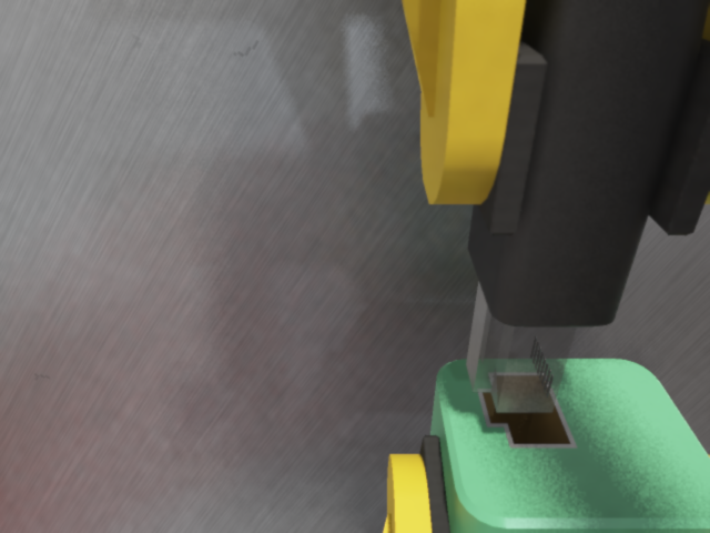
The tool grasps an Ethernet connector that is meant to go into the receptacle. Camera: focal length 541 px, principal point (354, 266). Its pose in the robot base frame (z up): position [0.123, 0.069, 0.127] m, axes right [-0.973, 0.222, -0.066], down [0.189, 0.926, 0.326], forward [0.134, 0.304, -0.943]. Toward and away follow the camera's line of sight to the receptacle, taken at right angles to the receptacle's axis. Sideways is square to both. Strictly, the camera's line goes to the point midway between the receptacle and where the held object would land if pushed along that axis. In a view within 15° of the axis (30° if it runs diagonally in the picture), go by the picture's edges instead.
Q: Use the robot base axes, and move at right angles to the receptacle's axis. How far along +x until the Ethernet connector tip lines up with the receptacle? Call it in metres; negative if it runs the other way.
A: -0.0034
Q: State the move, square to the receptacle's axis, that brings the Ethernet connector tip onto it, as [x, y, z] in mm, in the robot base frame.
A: [-3.4, 0.5, -1.3]
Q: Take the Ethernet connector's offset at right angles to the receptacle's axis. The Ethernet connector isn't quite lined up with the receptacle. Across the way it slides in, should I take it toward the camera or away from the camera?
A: away
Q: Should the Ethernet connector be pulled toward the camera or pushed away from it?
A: pushed
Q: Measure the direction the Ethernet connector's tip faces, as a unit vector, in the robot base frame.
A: [0.23, 0.94, -0.23]
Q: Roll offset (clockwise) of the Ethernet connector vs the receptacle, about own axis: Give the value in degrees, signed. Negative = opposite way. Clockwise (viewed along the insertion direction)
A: 0
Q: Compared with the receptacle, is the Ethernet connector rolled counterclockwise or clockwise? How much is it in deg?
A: 0 deg
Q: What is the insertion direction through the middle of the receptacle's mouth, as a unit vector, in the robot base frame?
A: [0.23, 0.94, -0.23]
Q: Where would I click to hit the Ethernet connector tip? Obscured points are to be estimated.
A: (512, 379)
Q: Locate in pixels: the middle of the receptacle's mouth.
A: (529, 407)
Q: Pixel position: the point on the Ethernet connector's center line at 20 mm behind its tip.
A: (541, 243)
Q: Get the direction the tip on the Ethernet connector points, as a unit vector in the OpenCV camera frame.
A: [0.00, 0.85, 0.53]
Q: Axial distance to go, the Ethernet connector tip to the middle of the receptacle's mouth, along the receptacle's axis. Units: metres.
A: 0.0063 m
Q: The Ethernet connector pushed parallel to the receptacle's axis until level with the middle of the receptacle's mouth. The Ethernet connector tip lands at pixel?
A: (504, 413)
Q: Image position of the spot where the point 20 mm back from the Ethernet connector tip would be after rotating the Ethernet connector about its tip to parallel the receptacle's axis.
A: (541, 243)
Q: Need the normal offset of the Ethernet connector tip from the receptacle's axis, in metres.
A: 0.0037
